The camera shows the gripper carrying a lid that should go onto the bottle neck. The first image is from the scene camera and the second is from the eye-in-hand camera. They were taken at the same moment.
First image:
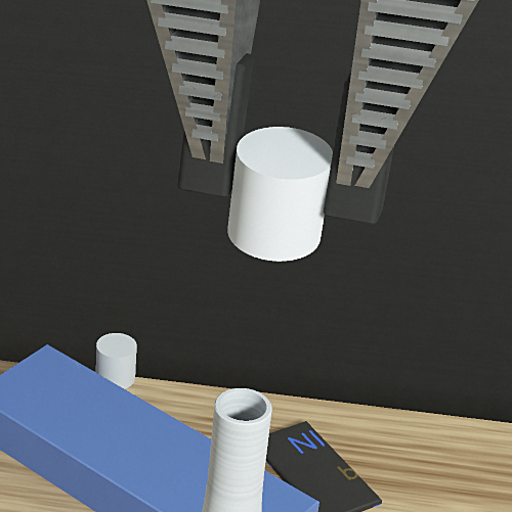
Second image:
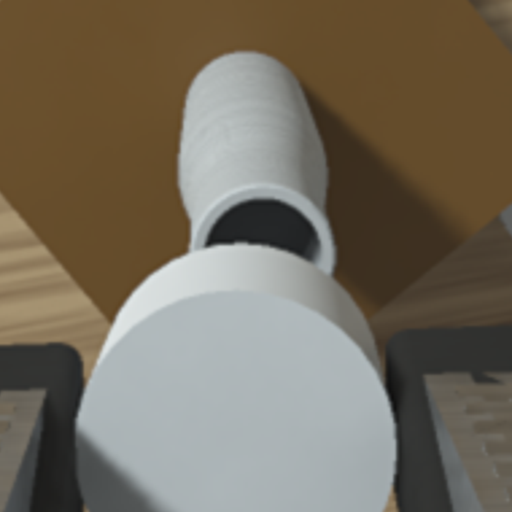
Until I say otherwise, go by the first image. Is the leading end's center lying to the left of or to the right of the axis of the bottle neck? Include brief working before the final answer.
Leading end at (273, 234), bottle neck at (243, 405)
Gap along the axis ≈ 40.7 mm
Pushed straight on, it lands at (254, 407)
Its miss has a component of 11.1 px to the right
Scale that way ≈ 5.16 px/mm
Offset = 11.1 / 5.16 = 2.2 mm
Answer: Right

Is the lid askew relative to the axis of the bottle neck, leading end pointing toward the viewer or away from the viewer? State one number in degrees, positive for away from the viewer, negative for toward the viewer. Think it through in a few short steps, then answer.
Leading end at (273, 234)
10 mm back along its center line: (280, 188)
If it were straight, that would be at (279, 186)
The difference has a component of 1.2 px toward the viewer
At about 3.01 px/mm, that's 1.2 / 3.01 = 0.4 mm
Its back end leans asin(0.4 / 10) = 2° that way, so its leading end points away from the viewer
Answer: 2

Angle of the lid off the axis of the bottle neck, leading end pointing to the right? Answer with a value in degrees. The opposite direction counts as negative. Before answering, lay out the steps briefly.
Leading end at (273, 234)
10 mm back along its center line: (280, 188)
If it were straight, that would be at (279, 186)
The difference has a component of 1.2 px to the right
At about 5.8 px/mm, that's 1.2 / 5.8 = 0.2 mm
Its back end leans asin(0.2 / 10) = 1° that way, so its leading end points to the left
Answer: -1
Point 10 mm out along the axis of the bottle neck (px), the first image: (247, 365)
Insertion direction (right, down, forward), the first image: [0.01, 0.79, 0.62]
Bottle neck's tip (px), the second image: (262, 256)
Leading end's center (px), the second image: (240, 382)
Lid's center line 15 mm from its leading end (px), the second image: (236, 439)
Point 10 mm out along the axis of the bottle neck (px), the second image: (265, 281)
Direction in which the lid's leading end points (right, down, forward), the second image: [0.02, -0.08, 1.00]
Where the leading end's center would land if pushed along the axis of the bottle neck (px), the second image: (234, 259)

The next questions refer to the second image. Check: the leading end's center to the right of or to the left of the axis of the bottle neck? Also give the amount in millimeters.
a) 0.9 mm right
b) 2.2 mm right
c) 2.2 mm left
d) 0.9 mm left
c

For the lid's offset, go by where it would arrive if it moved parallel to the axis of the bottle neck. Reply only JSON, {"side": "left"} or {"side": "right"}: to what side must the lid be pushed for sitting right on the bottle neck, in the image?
{"side": "right"}
